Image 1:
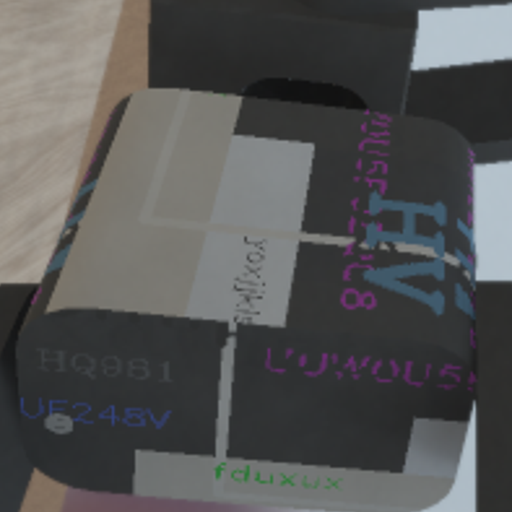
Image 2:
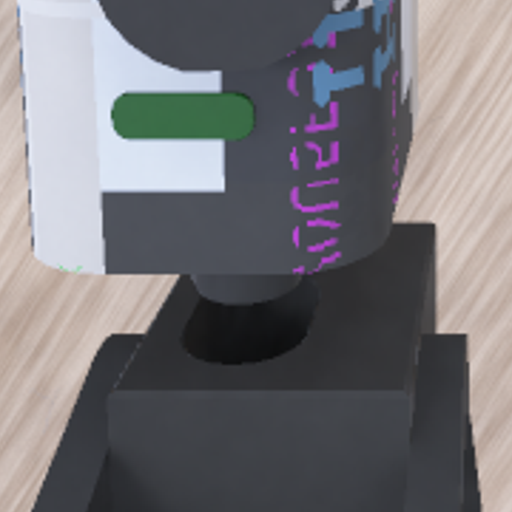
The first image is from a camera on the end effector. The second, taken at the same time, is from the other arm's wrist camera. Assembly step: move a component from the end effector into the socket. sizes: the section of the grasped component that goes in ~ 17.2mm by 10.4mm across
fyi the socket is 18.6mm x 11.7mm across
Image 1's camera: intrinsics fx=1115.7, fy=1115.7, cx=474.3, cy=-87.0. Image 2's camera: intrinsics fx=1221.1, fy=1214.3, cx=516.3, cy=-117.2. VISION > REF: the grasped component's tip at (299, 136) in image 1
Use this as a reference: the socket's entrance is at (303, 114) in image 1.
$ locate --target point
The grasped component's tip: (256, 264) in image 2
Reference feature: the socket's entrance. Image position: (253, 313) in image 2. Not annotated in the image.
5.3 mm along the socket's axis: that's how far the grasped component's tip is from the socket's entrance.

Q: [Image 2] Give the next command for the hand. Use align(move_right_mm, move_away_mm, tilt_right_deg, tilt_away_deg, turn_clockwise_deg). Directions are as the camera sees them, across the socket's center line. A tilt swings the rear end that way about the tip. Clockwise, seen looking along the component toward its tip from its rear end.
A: align(-0.4, 0.1, 0, 0, 0)

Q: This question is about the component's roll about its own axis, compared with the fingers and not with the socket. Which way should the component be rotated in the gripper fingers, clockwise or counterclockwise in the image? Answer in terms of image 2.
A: Counterclockwise
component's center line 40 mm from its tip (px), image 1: (251, 389)
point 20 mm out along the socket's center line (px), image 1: (283, 218)
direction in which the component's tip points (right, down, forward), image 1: [-0.01, -0.51, 0.86]
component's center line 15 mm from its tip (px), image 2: (251, 119)
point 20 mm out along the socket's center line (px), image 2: (247, 121)
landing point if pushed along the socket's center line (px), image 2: (258, 313)
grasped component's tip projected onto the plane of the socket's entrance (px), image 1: (303, 111)
